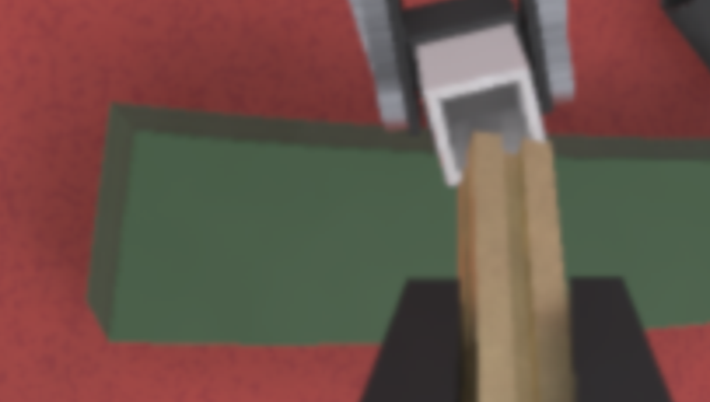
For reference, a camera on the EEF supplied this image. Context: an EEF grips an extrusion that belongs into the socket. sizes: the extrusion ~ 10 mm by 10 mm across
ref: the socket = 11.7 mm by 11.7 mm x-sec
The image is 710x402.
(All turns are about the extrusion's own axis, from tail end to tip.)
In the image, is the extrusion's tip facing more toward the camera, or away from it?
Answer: away

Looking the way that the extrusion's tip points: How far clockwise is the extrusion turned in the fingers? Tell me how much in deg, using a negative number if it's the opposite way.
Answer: 13
